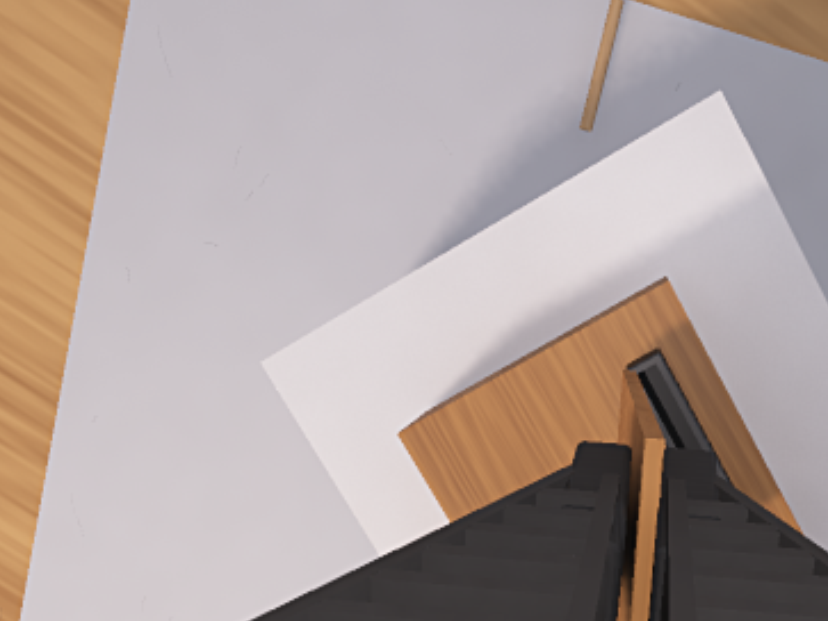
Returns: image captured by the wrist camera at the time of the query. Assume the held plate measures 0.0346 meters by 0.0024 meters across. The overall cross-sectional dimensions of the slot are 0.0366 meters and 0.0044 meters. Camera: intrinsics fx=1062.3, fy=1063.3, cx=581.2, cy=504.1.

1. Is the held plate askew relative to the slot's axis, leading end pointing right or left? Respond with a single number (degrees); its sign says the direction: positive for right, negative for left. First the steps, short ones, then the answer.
Leading end at (622, 461)
50 mm back along its center line: (634, 528)
If it were straight, that would be at (614, 529)
The difference has a component of 20.1 px right
At about 6.9 px/mm, that's 20.1 / 6.9 = 2.9 mm
Its rear end leans asin(2.9 / 50) = 3° that way, so its leading end points left
So: -3
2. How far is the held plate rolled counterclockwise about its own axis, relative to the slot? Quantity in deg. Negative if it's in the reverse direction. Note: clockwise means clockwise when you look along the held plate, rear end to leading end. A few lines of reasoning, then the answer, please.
Across its leading end, its midline runs from (615, 460) to (628, 461)
Matched to the slot, that would run from (616, 464) to (627, 458)
So it's rolled about 33° clockwise
So: -33
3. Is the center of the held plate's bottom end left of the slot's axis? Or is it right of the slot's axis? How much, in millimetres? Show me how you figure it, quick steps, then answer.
Leading end at (622, 461), slot at (690, 450)
Gap along the axis ≈ 9.1 mm
Pushed straight in, it lands at (623, 451)
Its miss has a component of 66.9 px left
Scale that way ≈ 5.05 px/mm
Offset = 66.9 / 5.05 = 13.2 mm
So: Left, 13.2 mm
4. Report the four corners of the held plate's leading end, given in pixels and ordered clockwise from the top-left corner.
(622, 369), (635, 370), (621, 548), (609, 548)
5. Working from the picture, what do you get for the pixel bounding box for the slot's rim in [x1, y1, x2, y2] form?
[636, 363, 742, 533]
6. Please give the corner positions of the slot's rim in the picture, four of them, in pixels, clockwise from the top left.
(636, 374), (656, 363), (742, 523), (723, 533)
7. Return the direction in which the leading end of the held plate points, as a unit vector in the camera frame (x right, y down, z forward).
[0.00, -0.24, 0.97]
